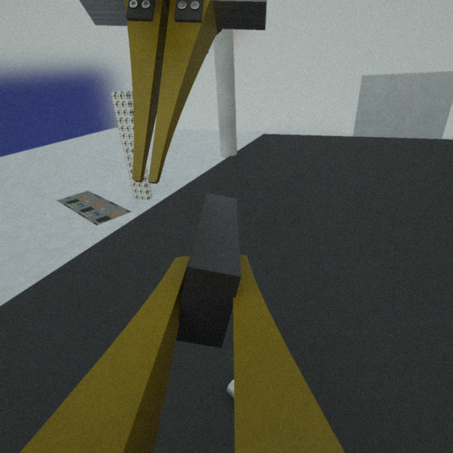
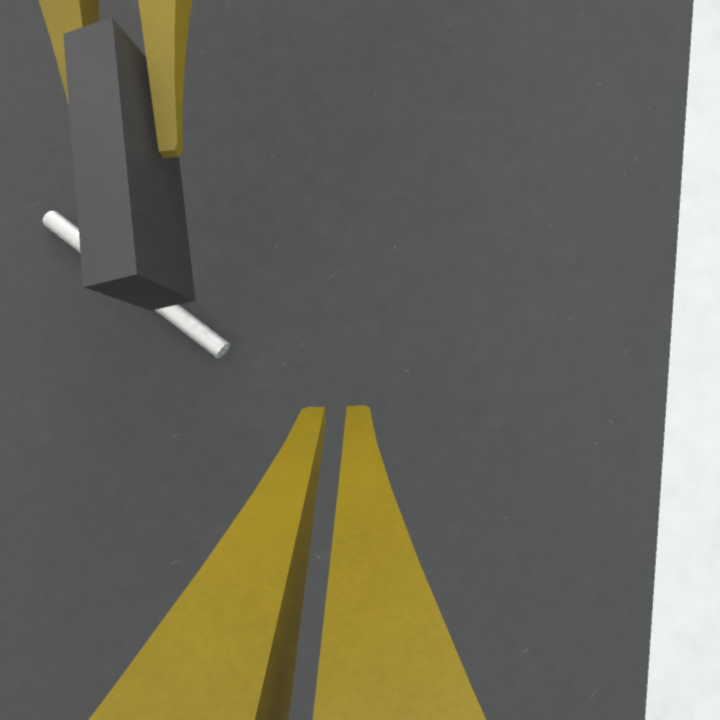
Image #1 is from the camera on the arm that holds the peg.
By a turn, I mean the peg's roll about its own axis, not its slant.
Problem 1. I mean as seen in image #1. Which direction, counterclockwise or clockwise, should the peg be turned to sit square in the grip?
counterclockwise
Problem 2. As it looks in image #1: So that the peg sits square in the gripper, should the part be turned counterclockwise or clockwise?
counterclockwise
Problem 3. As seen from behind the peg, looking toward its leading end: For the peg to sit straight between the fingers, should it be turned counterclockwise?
yes
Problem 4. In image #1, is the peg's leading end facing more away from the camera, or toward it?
away
